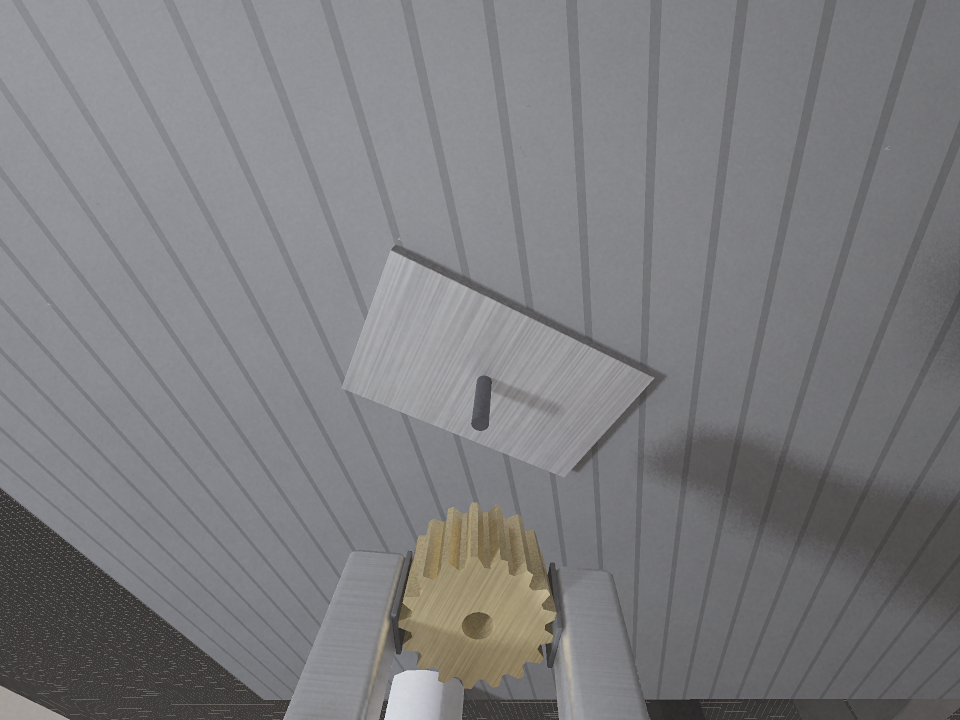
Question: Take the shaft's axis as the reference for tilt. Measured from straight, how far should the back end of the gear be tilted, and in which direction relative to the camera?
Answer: 20°, away from the camera

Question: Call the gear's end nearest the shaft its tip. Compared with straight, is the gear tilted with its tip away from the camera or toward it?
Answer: It's tilted with its tip away from the camera.

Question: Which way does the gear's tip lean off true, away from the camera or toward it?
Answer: Away

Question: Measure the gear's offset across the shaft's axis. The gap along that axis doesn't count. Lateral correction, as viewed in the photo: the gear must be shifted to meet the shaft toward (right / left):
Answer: Left

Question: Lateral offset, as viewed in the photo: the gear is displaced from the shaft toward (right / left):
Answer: Right

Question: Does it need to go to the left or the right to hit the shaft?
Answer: left

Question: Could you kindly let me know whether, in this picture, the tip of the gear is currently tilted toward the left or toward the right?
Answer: The tip is tilted toward the left.

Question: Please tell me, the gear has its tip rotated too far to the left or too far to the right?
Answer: Too far to the left.

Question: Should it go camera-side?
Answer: Yes.

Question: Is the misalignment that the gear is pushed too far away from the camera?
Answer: Yes

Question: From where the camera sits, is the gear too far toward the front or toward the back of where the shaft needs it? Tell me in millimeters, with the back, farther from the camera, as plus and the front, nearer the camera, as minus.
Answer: +1.8 mm
